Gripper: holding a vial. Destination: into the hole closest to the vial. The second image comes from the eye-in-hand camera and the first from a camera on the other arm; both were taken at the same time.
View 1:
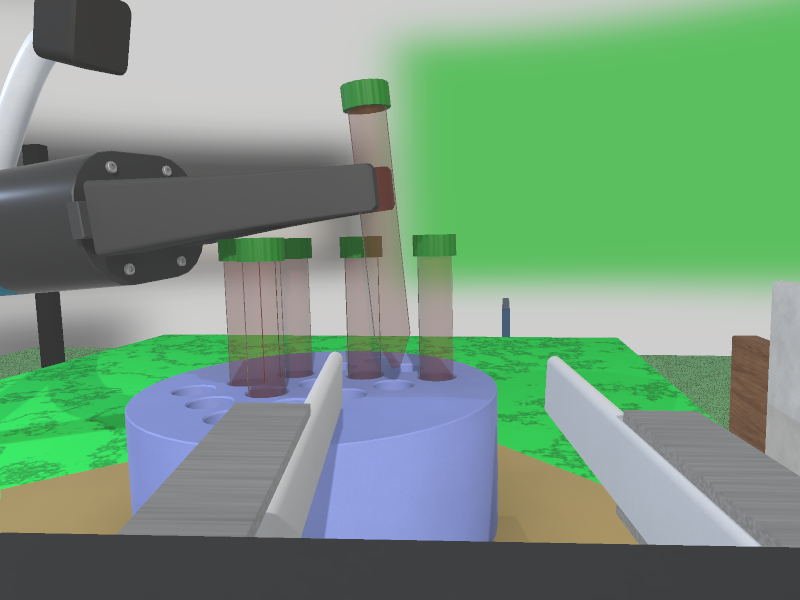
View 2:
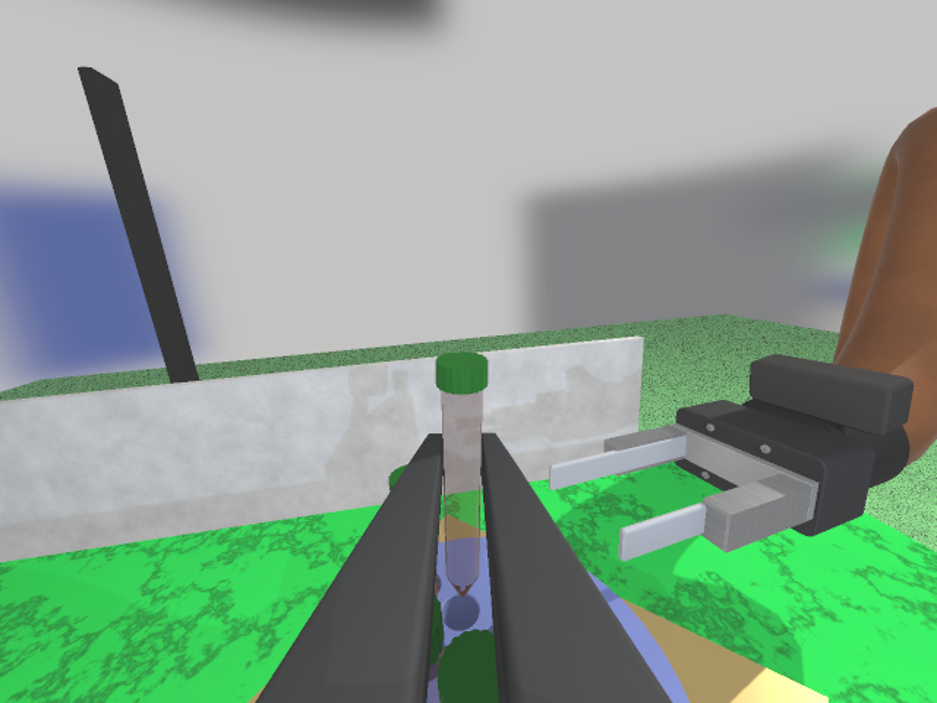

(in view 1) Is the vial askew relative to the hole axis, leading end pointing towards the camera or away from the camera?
Away
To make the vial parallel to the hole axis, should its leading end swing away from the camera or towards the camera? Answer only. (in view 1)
Towards
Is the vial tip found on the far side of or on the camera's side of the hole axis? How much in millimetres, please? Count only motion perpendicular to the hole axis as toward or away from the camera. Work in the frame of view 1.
2.3 mm to the camera's side
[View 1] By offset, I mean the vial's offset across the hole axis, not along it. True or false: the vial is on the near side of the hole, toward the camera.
True
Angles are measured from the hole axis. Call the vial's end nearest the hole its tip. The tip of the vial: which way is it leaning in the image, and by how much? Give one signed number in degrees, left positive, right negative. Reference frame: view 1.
-4.9°
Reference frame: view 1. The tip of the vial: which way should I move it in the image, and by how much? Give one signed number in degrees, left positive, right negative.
4.9°
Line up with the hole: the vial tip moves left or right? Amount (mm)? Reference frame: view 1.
1.2 mm left
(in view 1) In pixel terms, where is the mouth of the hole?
(393, 384)
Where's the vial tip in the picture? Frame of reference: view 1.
(395, 366)
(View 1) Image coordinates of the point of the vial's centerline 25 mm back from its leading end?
(389, 307)
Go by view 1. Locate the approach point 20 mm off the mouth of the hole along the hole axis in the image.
(392, 337)
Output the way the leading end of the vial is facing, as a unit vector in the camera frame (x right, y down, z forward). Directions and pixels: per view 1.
[0.11, 0.98, 0.14]
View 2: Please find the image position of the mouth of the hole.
(460, 610)
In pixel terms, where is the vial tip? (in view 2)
(462, 592)
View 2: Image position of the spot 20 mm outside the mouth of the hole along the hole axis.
(456, 575)
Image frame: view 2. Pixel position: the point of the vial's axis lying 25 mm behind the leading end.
(462, 550)
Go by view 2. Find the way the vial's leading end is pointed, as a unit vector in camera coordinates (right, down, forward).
[0.00, 0.95, 0.32]
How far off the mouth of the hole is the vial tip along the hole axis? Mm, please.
8.2 mm
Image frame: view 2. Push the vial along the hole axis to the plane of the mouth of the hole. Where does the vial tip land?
(463, 606)
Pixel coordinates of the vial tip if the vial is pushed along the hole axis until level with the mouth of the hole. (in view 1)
(396, 386)
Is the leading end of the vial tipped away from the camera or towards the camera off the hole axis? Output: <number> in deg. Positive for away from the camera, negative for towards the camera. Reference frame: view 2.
4.2
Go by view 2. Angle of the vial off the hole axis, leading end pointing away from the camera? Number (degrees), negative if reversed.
4.2
